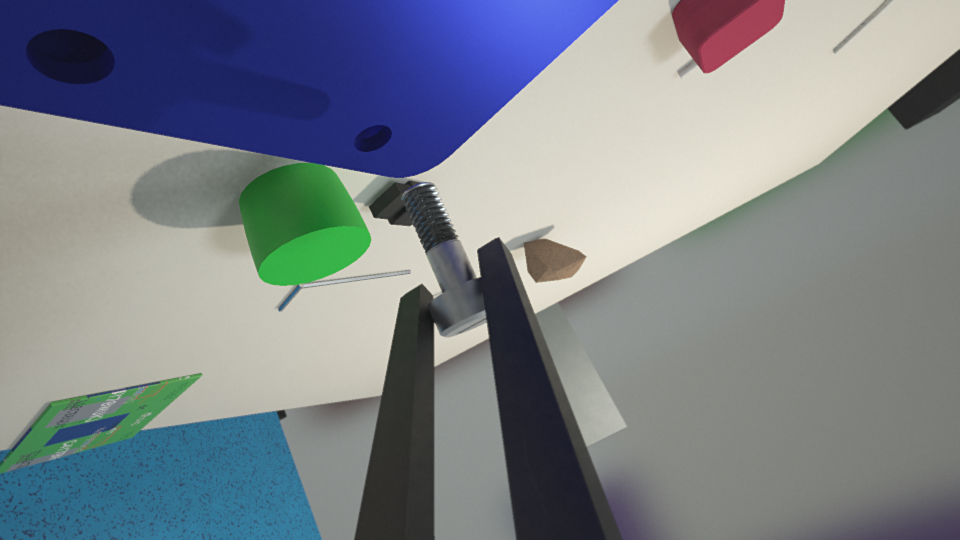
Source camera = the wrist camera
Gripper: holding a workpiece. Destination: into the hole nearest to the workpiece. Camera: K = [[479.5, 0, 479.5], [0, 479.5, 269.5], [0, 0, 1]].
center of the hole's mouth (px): (373, 138)
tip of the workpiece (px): (418, 191)
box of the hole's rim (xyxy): [353, 125, 391, 151]
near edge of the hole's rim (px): (367, 128)
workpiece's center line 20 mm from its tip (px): (447, 257)
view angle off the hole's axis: 56°
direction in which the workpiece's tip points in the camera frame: [-0.41, -0.89, 0.21]
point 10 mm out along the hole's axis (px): (387, 167)
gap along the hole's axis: 22.2 mm
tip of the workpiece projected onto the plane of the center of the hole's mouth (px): (385, 126)
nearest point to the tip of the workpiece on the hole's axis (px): (404, 203)
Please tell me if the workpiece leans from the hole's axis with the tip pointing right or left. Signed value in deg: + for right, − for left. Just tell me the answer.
3
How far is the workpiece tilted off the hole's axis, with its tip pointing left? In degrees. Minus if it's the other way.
-3
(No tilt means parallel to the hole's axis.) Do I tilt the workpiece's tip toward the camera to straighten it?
No.
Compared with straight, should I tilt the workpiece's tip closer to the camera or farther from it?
Farther from the camera.
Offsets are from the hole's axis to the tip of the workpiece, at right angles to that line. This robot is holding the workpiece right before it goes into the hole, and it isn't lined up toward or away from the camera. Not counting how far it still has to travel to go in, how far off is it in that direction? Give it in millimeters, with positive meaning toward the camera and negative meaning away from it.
+2.9 mm
